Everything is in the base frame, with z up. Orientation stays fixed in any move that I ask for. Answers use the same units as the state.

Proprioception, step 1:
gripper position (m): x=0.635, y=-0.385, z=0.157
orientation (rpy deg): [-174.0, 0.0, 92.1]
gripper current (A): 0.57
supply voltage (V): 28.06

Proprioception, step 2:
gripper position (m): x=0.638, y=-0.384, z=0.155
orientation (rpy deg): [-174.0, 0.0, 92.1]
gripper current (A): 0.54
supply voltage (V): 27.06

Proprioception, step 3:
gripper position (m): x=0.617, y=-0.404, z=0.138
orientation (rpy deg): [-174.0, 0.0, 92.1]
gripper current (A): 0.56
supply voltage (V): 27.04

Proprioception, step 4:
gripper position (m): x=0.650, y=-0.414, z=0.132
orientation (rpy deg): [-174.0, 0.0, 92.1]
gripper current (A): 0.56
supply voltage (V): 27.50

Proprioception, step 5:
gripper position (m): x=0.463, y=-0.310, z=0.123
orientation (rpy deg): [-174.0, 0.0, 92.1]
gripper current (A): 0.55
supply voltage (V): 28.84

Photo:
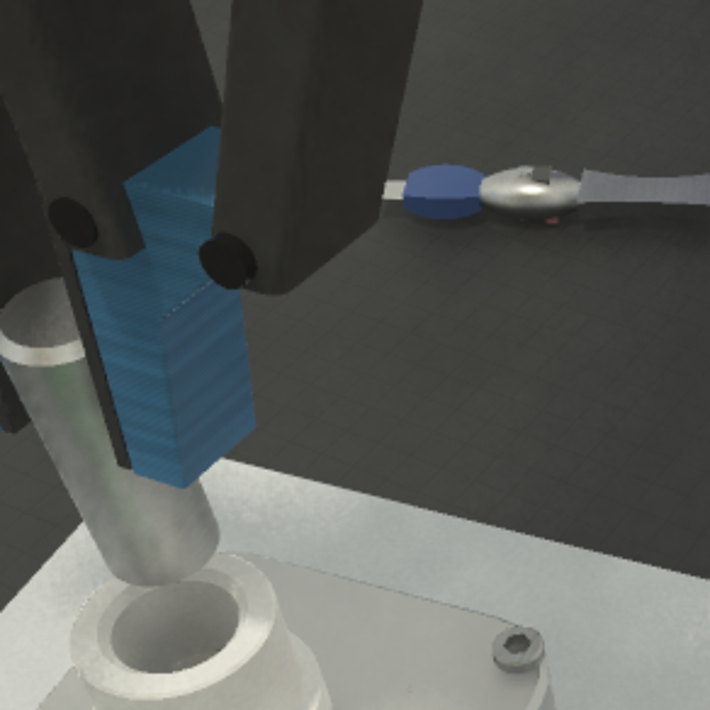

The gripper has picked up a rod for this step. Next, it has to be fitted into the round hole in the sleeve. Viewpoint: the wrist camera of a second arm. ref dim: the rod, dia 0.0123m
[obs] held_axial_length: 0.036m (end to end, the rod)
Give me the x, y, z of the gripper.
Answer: x=0.463, y=-0.310, z=0.123
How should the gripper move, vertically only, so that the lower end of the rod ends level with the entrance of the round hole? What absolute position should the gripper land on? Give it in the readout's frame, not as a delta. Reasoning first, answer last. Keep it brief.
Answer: Now at x=0.463, y=-0.310, z=0.123
Move by x=0.000, y=0.000, z=-0.004
x: 0.463 + 0.000 = 0.463
y: -0.310 + 0.000 = -0.310
z: 0.123 - 0.004 = 0.119
Final answer: x=0.463, y=-0.310, z=0.119
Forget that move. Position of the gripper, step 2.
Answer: x=0.638, y=-0.384, z=0.155
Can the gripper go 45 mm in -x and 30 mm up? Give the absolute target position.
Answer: x=0.418, y=-0.310, z=0.153
